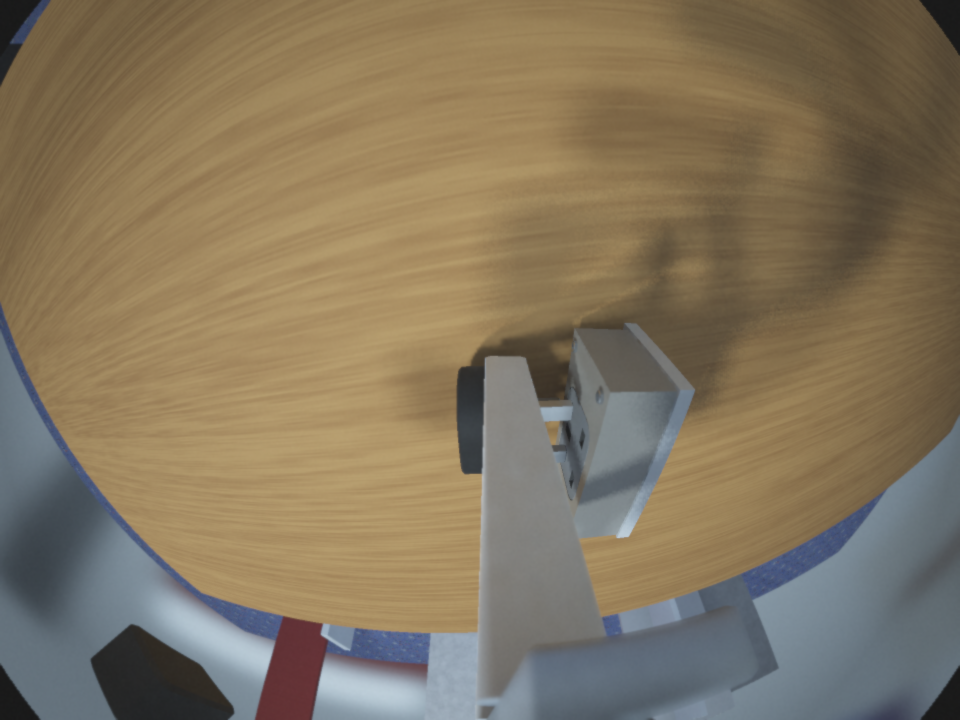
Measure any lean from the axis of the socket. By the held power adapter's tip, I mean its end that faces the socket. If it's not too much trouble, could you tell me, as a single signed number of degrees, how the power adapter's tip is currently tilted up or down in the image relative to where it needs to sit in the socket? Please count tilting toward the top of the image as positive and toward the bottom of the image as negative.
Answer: +2°
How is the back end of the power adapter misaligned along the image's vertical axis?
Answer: Tilted down
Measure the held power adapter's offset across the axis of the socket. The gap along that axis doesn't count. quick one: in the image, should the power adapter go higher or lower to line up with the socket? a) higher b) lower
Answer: b
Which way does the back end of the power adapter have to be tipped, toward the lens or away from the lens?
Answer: Toward the lens
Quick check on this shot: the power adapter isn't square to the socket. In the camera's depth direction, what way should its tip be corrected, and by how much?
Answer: Away from the camera, 2°
